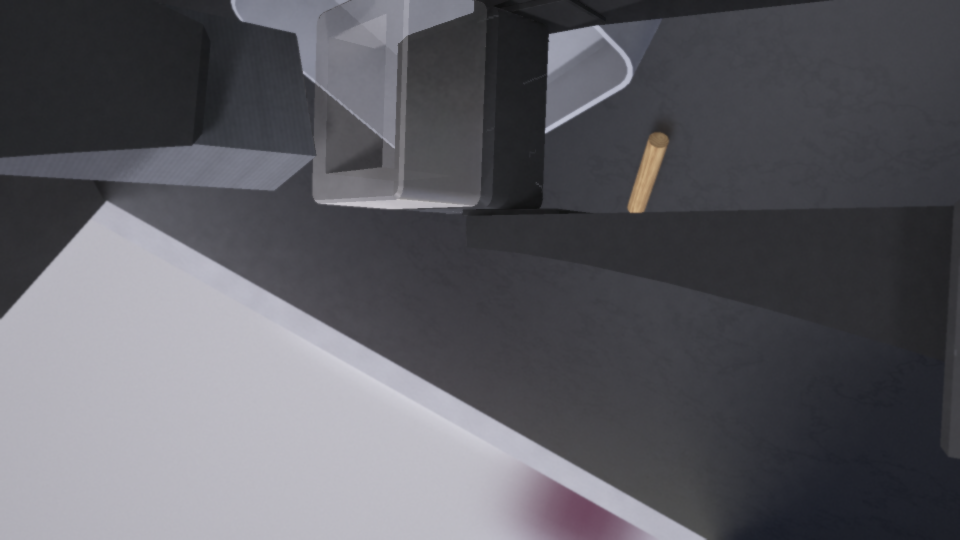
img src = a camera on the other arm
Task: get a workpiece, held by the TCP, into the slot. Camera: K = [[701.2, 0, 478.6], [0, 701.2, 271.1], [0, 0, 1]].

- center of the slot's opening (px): [354, 98]
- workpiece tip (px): [286, 114]
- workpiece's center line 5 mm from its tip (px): [244, 108]
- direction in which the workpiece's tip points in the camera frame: [0.74, -0.02, 0.67]
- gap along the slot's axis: 6.9 mm
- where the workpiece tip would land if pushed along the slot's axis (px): [339, 123]
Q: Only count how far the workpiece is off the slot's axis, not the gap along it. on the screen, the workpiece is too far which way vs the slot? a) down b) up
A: a
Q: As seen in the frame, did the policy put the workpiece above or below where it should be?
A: Below
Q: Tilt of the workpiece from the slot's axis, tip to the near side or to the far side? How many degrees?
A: far side, 1 deg
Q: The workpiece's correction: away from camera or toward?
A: Toward the camera.
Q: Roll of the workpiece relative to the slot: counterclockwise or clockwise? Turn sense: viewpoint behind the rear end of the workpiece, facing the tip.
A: counterclockwise
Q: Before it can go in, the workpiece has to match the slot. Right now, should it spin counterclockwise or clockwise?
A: clockwise
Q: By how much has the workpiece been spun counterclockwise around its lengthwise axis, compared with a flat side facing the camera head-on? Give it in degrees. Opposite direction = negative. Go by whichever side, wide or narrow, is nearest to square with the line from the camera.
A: 29
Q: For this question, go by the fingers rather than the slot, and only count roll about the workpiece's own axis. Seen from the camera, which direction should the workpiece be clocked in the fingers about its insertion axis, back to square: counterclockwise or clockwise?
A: clockwise
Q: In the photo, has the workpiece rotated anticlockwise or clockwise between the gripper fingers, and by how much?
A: It has rotated 26° anticlockwise between the fingers.
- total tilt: 2 deg
